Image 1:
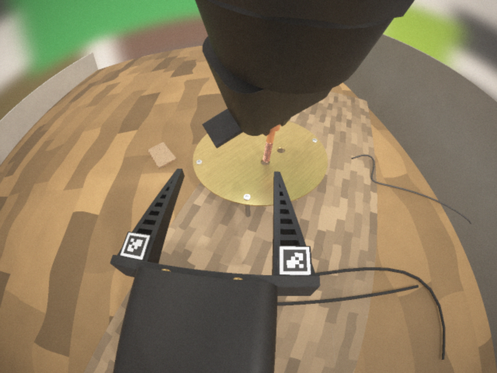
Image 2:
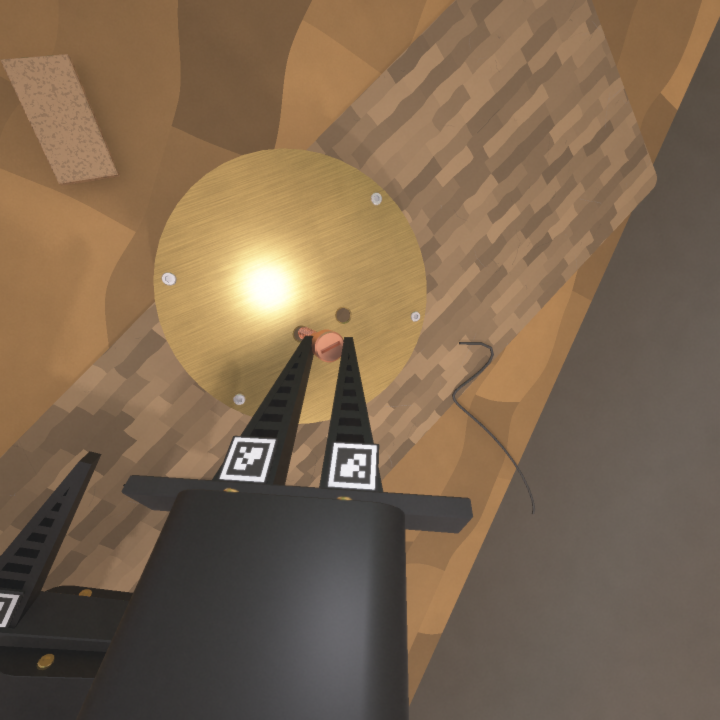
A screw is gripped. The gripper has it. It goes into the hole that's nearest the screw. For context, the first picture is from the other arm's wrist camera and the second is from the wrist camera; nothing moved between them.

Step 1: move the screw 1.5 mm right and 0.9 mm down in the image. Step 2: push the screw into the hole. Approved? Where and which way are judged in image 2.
Not yet. That move goes the wrong way. Swing the screw's tail end 8° left, pivoting on its leading end. Move the screw 1.5 mm left and 0.9 mm down in the image. Then push it straight in.

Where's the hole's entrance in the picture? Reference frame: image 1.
(265, 162)

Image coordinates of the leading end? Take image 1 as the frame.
(266, 160)

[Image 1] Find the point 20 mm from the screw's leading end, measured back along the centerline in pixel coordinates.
(268, 145)

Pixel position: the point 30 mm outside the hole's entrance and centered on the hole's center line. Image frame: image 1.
(265, 140)

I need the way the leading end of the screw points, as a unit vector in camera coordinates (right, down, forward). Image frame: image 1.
[-0.10, 0.70, 0.70]

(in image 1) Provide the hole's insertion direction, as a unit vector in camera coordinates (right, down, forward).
[0.03, 0.67, 0.74]

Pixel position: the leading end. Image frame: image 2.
(304, 333)

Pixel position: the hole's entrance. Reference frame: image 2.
(301, 334)

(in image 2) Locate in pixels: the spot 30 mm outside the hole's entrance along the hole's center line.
(307, 342)

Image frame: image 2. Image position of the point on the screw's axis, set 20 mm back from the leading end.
(313, 337)

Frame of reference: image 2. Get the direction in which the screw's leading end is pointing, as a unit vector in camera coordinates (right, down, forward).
[-0.42, -0.21, 0.88]

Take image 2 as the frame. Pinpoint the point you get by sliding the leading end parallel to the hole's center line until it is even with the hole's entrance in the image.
(303, 332)

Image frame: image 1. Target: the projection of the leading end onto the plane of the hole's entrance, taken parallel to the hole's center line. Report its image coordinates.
(266, 161)
